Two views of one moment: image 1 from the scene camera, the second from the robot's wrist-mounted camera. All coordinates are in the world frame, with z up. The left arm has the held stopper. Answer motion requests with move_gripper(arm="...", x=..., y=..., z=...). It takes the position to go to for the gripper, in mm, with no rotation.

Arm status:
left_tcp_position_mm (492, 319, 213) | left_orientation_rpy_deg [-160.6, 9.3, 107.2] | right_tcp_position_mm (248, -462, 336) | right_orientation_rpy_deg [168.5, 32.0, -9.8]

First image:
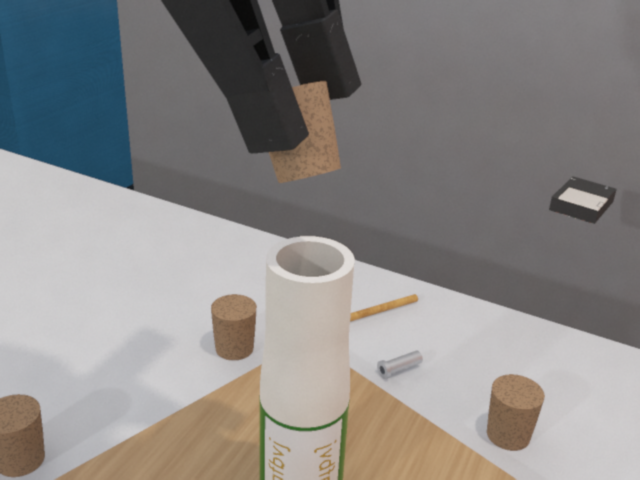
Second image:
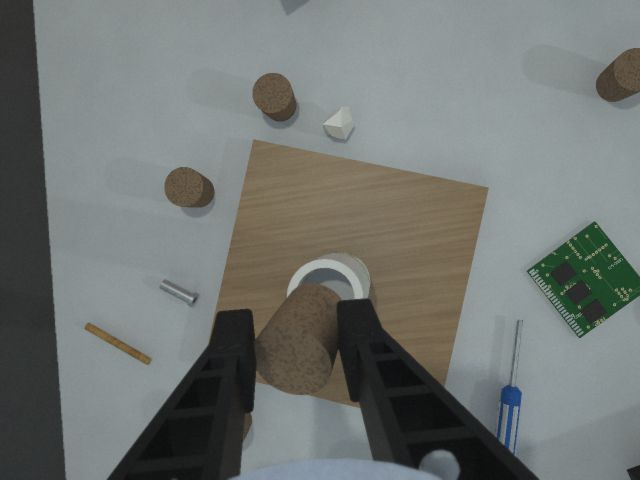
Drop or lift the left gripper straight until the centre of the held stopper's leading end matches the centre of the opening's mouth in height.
move_gripper(arm="left", x=492, y=319, z=183)

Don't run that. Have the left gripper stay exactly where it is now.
move_gripper(arm="left", x=492, y=319, z=213)
